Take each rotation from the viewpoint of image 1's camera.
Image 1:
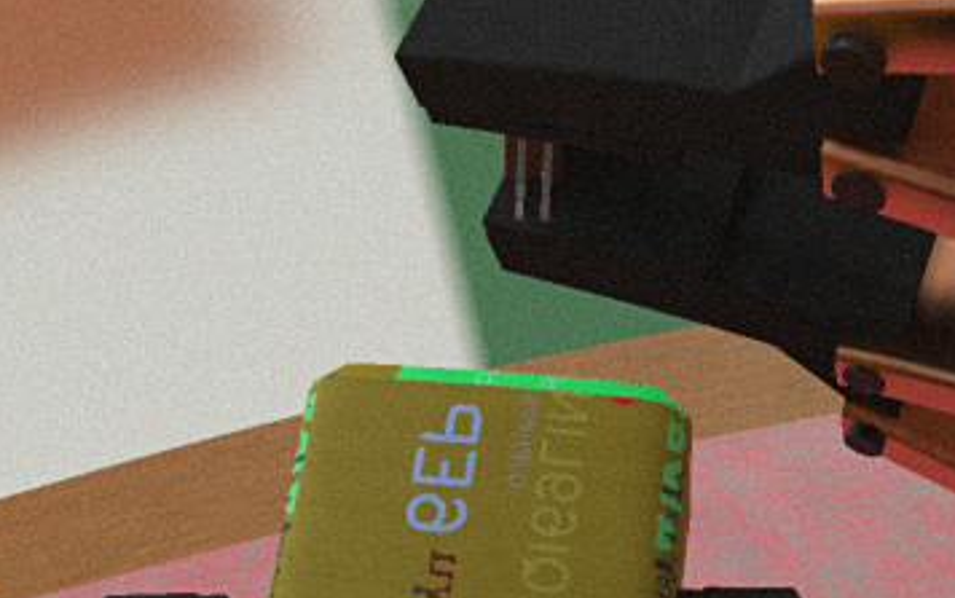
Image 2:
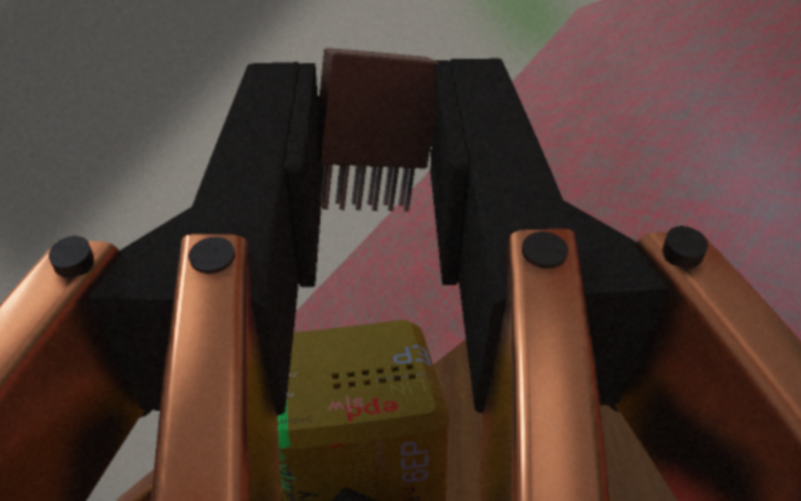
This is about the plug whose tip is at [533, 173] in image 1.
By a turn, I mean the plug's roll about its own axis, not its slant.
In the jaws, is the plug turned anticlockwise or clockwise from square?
clockwise
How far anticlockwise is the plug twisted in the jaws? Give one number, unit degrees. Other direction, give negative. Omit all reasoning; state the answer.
-16
